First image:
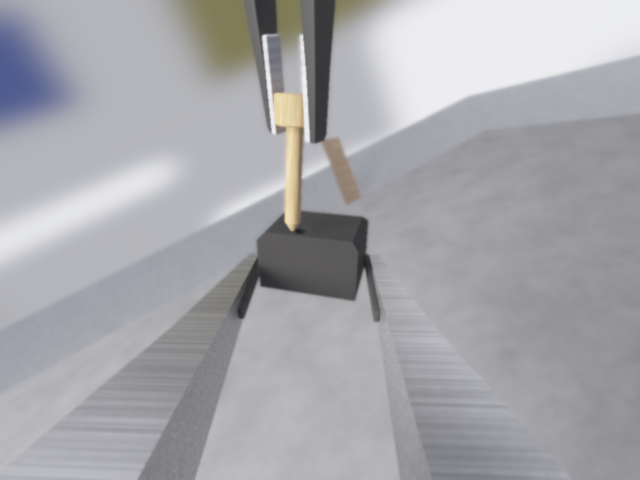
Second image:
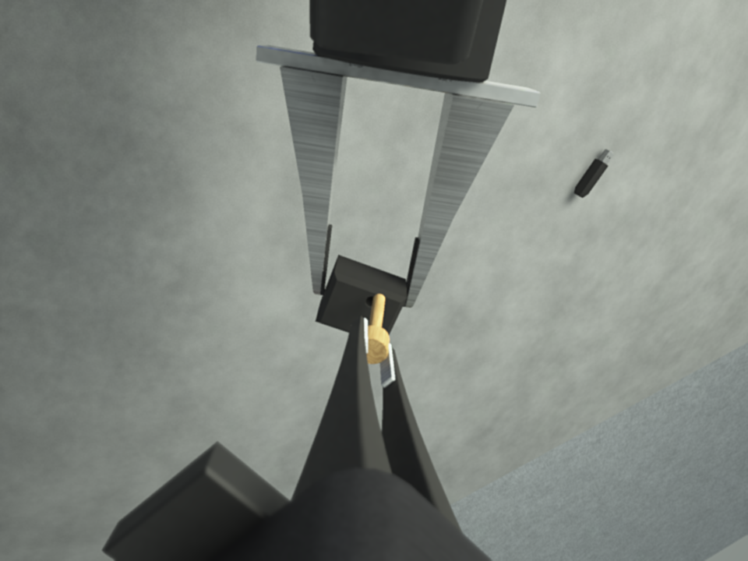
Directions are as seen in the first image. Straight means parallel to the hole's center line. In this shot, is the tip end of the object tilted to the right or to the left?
It's tilted to the left.
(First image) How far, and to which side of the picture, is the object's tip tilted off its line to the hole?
3.2° to the left
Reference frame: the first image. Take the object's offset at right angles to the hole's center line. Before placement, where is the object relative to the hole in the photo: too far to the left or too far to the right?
It's too far to the left.
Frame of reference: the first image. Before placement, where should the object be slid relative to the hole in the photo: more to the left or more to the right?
It should be slid more to the right.
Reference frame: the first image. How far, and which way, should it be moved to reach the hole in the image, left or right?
4 mm right
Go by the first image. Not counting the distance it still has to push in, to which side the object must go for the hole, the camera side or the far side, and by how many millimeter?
To the far side, 5 mm.
